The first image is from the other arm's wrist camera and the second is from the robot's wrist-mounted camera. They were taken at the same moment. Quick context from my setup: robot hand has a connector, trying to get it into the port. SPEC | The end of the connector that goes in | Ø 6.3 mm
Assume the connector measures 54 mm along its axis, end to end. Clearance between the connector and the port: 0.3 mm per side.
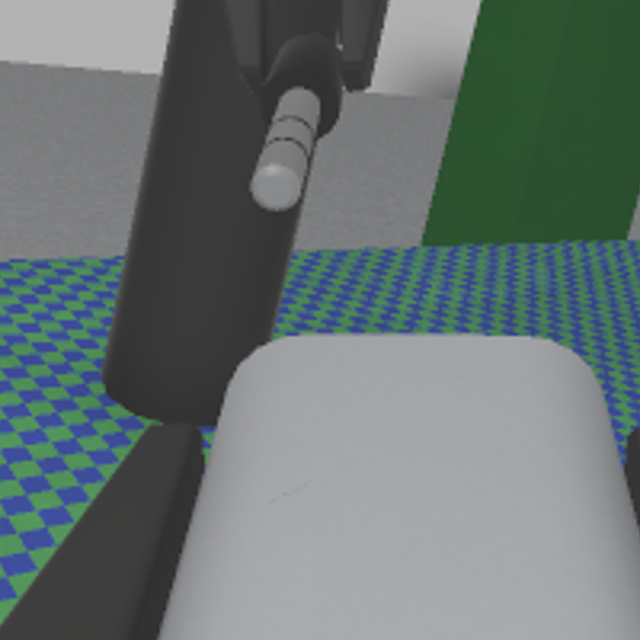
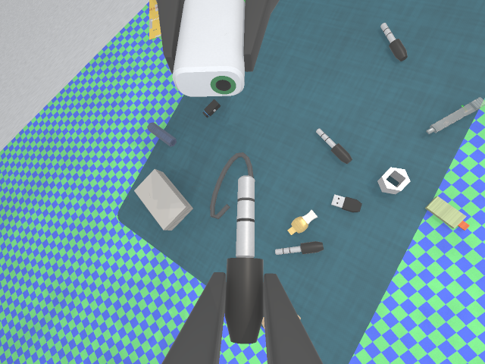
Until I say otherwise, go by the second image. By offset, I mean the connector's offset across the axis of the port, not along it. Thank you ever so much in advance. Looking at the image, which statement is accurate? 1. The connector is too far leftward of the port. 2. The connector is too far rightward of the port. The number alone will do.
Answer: 2
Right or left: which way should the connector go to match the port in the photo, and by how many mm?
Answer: Left, 11.1 mm
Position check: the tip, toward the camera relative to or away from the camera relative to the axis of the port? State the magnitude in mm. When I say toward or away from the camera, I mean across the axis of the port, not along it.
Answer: toward, 1.6 mm
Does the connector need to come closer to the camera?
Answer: No.
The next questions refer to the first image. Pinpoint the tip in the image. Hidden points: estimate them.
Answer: [275, 191]
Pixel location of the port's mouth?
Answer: [338, 423]
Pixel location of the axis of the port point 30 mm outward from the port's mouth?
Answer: [357, 253]
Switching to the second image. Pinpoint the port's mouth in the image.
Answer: [223, 85]
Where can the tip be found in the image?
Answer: [246, 177]
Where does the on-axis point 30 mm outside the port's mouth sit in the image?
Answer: [219, 143]
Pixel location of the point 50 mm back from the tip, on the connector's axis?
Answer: [243, 326]
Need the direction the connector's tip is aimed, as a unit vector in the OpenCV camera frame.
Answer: [0.02, -0.93, 0.37]
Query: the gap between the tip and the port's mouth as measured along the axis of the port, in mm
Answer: 45.3 mm
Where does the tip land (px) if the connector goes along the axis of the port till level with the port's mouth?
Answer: [248, 84]
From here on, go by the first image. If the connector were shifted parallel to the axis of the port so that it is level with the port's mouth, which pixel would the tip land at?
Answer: [208, 419]
